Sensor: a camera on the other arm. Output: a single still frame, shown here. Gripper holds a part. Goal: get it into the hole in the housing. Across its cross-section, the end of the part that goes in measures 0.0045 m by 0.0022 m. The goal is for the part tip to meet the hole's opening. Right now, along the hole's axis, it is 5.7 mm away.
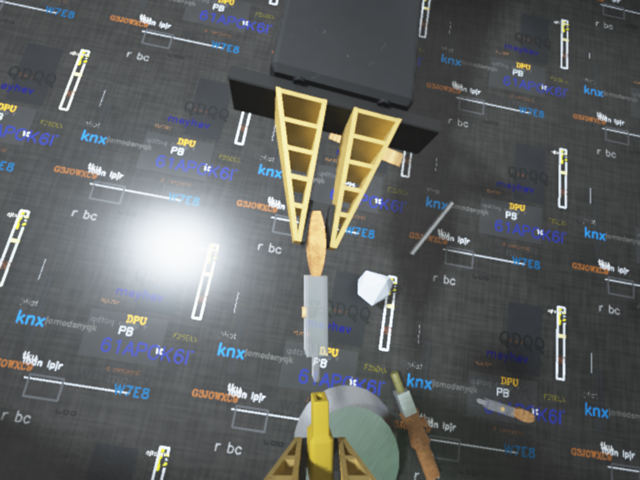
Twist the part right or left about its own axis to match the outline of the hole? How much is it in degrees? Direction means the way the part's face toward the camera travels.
Hard to tell from this view: probably between 25° left and 12° right. I'd look again from closer, or from another side.
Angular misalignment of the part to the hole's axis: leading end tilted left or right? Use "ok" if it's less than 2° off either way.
ok
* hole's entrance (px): [319, 396]
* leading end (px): [315, 380]
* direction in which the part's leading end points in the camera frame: [0.00, 1.00, -0.06]
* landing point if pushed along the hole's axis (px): [315, 396]
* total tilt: 1°
